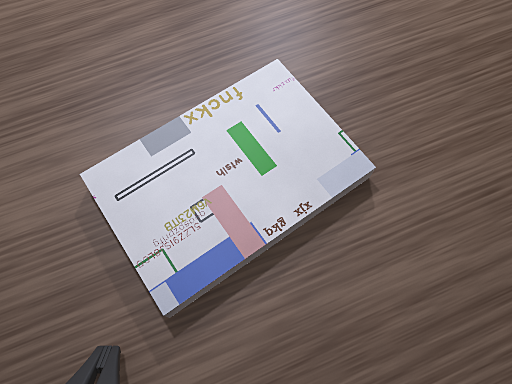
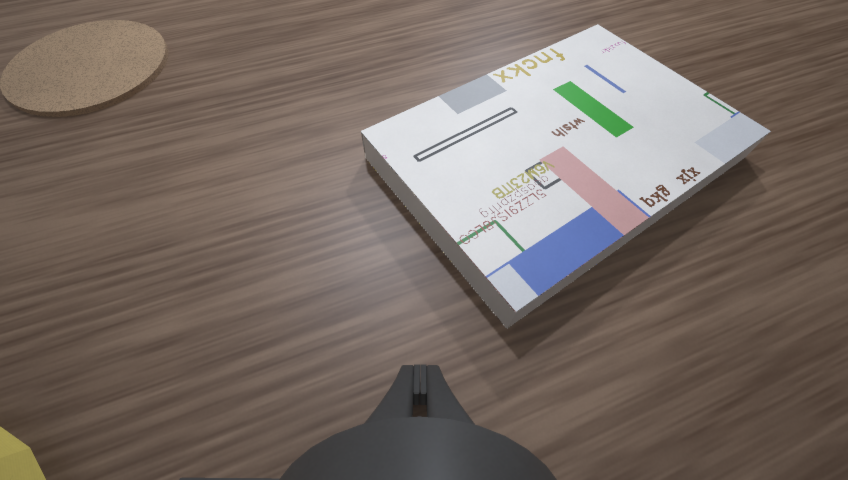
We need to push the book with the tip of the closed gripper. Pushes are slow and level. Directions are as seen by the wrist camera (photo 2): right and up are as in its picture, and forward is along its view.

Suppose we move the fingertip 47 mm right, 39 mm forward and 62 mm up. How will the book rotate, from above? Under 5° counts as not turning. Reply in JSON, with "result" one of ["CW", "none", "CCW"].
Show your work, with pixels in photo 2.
The push goes from (420, 369) to (514, 223).
In photo 2, it goes mostly up.
The center of mass is at (561, 144). Projected to the push's height, it's at (559, 150).
The push's line passes through the center of mass.
Pushing up, through the center of mass, slides it with almost no turn.
Answer: {"result": "none"}
